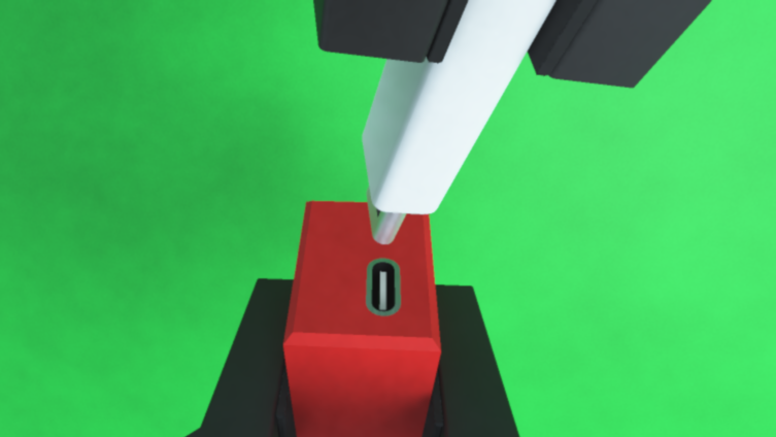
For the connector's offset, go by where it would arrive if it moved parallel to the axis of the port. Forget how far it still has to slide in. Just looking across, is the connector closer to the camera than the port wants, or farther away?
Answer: farther away

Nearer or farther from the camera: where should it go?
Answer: nearer

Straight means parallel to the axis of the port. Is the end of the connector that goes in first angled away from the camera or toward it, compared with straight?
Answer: away

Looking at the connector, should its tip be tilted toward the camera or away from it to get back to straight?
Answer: toward

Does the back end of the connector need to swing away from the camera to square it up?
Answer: Yes

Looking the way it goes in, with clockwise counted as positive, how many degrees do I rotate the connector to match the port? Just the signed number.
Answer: +10

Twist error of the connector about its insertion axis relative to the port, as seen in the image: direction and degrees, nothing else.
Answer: counterclockwise 10°

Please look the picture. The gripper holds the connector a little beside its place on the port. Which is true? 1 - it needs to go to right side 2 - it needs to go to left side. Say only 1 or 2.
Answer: 1

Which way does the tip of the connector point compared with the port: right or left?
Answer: Left

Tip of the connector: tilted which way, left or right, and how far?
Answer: 13° to the left

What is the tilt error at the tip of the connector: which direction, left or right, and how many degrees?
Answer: Left, 13°
